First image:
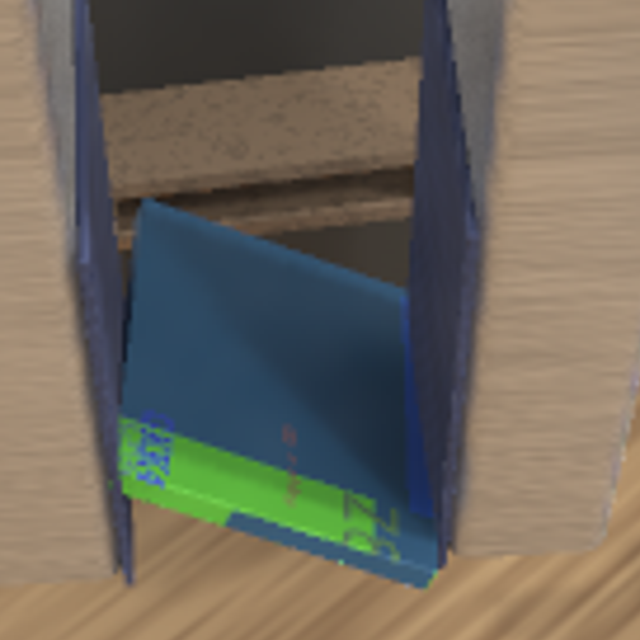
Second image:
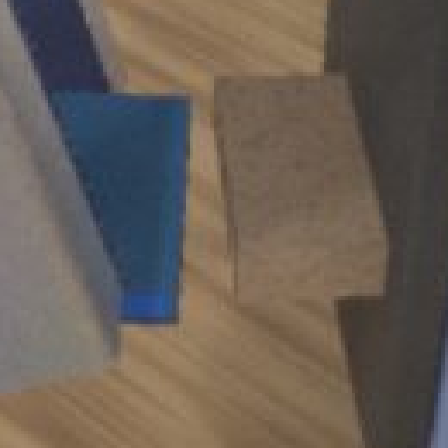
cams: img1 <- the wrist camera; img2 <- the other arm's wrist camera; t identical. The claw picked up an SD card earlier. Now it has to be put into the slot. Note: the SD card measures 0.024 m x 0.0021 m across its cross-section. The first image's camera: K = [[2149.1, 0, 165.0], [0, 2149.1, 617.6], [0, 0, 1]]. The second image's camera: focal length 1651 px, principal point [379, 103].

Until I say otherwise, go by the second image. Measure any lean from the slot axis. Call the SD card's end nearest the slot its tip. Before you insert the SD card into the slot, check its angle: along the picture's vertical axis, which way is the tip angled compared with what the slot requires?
Down
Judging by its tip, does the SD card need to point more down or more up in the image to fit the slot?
up
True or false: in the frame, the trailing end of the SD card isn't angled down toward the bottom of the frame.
True
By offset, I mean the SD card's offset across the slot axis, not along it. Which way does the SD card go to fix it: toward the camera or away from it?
Toward the camera, 1.5 mm.
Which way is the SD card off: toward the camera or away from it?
Away from the camera, 1.5 mm.
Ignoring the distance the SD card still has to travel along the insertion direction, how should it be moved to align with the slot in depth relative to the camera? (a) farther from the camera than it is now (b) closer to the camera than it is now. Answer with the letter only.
b
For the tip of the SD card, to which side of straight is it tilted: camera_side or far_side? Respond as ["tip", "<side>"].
["tip", "camera_side"]
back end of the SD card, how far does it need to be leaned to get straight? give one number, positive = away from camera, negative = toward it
-6°
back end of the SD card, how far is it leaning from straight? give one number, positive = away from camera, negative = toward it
+6°
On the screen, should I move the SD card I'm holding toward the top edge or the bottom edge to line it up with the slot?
top
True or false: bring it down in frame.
False
